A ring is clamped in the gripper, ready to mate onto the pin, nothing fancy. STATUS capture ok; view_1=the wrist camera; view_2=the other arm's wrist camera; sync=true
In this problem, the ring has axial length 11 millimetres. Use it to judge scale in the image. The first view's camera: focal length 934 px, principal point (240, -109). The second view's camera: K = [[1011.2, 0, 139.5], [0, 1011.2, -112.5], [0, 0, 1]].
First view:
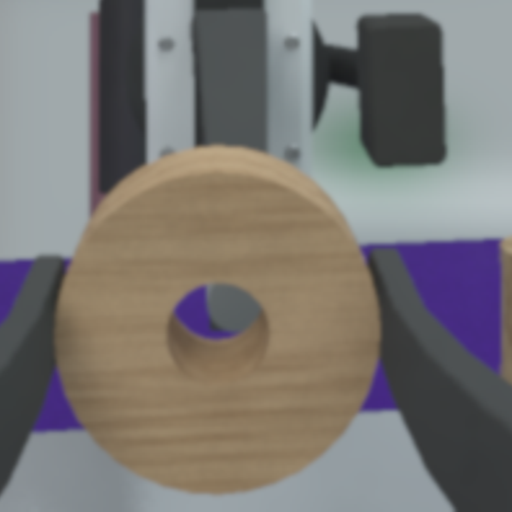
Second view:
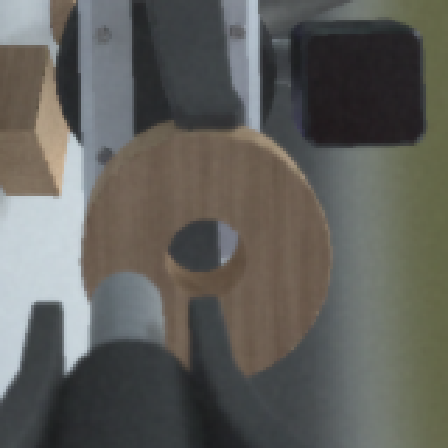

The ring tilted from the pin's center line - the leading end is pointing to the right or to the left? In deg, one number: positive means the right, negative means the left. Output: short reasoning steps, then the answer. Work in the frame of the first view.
Leading end at (217, 293)
10 mm back along its center line: (218, 329)
If it were straight, that would be at (218, 329)
The difference has a component of 0.0 px to the right
At about 8.15 px/mm, that's 0.0 / 8.15 = 0.0 mm
Its rear end leans asin(0.0 / 10) = 0° that way
Answer: 0
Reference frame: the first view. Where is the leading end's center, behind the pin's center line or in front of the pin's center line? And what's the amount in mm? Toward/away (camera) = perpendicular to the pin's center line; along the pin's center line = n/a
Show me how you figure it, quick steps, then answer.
The first view: leading end at (217, 293), pin at (236, 302)
The second view: leading end at (206, 259), pin at (125, 307)
Let g be the gap along the axis, d the offset away from the first view's camera, and s the offset to the right in the first view
s ≈ -2.8 mm
In the first view it looks -1.4 mm out along the axis: 0.42 g + 0.91 d + 0.02 s = -1.4
In the second view it looks 12.8 mm across the axis (right is positive): -1.0 d + 0.02 s = 12.8
Solving: g = 24.7 mm, d = -12.9 mm
Answer: 12.9 mm in front
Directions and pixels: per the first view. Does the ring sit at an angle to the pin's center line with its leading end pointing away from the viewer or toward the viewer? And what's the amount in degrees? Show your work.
If it were straight, the ring would be seen about 24° from end-on
It's seen about 24° from end-on
Its rear end leans 24 - 24 = 0°
Answer: 0°
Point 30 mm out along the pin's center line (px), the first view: (242, 410)
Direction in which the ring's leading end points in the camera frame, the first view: [-0.03, -0.02, 1.00]
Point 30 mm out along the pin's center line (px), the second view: (124, 230)
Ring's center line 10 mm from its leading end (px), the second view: (201, 237)
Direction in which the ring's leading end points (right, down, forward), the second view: [0.02, 0.00, -1.00]
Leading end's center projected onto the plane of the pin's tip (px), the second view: (223, 327)
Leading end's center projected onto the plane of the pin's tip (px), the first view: (217, 223)
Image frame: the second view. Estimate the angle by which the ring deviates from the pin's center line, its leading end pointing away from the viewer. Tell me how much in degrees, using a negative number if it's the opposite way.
0
